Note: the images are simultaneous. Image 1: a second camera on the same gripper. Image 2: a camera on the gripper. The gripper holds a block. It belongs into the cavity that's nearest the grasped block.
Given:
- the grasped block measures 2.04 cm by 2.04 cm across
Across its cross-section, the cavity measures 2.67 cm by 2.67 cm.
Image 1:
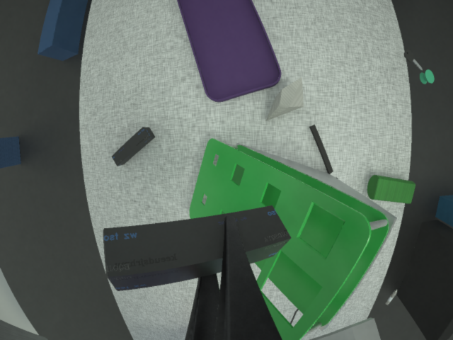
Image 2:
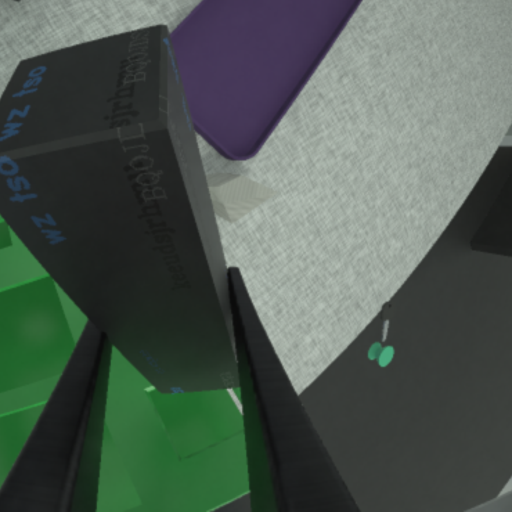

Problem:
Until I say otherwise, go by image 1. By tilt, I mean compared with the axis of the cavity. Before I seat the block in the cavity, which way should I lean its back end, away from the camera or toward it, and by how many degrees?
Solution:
Toward the camera, by 9 degrees.

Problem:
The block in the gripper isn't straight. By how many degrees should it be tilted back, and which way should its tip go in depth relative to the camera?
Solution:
9°, tip away from the camera

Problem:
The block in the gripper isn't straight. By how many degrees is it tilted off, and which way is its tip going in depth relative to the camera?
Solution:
9°, tip toward the camera

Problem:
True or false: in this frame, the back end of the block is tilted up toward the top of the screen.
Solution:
False

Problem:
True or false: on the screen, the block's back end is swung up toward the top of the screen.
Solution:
False

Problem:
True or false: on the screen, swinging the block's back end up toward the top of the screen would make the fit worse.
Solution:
False

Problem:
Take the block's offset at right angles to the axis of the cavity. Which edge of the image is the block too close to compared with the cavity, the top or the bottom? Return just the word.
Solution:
top

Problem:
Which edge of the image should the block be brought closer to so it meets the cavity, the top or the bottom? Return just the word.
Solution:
bottom

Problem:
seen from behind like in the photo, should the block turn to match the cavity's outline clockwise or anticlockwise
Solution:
anticlockwise

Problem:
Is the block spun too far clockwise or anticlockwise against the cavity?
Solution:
clockwise

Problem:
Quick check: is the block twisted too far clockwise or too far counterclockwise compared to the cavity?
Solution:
clockwise

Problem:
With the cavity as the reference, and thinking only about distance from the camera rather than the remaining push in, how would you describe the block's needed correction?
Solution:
Closer to the camera

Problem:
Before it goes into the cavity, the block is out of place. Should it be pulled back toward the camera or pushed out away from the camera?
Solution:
Pulled back

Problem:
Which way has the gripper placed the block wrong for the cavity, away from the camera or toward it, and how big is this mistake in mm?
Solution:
Away from the camera, 3.2 mm.
